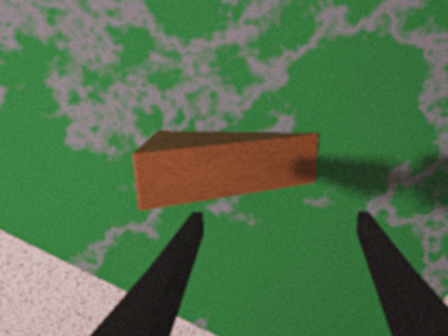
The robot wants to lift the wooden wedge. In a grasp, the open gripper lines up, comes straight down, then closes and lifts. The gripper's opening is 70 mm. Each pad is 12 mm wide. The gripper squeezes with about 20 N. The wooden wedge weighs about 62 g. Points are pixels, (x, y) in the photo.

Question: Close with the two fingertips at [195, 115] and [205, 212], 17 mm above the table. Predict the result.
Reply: It's held firmly, and lifts cleanly.
